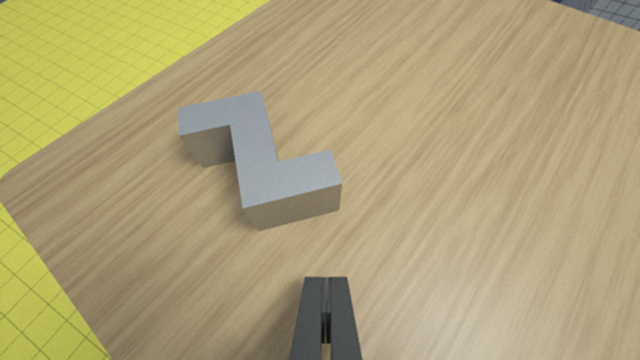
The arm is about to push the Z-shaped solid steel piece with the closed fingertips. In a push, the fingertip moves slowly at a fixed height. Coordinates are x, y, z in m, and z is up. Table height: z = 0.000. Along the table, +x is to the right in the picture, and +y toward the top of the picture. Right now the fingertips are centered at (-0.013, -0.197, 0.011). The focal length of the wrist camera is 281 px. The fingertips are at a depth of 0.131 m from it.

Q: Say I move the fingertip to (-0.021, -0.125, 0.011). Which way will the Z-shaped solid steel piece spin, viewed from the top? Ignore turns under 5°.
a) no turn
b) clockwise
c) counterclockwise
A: c

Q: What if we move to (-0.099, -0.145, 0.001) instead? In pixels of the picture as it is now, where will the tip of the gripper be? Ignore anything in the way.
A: (179, 199)

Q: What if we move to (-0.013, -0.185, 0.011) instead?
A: (324, 264)

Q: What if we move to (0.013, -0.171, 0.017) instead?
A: (378, 233)

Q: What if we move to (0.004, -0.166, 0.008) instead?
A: (356, 229)
